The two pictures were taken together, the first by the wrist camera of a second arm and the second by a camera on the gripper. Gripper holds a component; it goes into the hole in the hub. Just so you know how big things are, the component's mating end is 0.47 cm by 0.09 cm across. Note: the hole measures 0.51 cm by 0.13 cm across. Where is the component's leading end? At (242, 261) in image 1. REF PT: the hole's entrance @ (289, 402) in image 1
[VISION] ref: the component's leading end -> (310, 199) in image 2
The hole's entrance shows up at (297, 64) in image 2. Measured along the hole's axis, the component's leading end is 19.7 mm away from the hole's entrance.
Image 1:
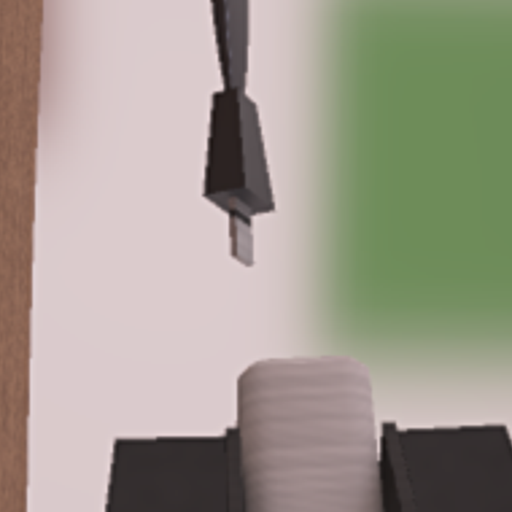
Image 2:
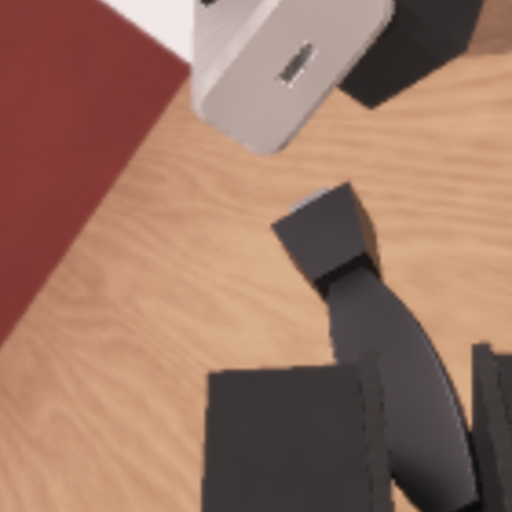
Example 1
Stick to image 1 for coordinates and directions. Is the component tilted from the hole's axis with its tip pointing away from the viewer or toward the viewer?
away

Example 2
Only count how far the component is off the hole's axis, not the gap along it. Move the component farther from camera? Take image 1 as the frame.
No

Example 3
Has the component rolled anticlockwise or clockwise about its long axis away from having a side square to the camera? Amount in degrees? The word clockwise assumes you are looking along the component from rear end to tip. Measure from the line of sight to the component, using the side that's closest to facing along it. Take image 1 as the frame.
Can't tell exactly from this view: probably between 43° clockwise and 11° clockwise. I'd look again from closer, or from another side.

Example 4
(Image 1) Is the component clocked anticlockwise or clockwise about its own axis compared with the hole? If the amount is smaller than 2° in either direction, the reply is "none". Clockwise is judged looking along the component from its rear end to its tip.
clockwise

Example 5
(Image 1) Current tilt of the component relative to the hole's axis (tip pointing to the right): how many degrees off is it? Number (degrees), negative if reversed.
-1
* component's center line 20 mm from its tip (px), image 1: (235, 105)
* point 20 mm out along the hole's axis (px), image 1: (277, 237)
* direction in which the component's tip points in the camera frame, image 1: [0.02, 0.93, -0.38]
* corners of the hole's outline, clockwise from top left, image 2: (306, 44), (315, 50), (288, 84), (278, 78)
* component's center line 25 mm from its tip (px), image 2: (356, 298)
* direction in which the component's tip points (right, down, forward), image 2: [-0.11, -0.25, 0.96]
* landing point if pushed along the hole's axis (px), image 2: (299, 113)
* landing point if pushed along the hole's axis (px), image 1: (251, 420)

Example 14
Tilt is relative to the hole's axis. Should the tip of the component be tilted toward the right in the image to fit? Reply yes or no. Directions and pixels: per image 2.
yes

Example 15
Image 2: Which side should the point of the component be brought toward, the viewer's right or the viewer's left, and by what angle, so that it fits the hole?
The viewer's right, 7°
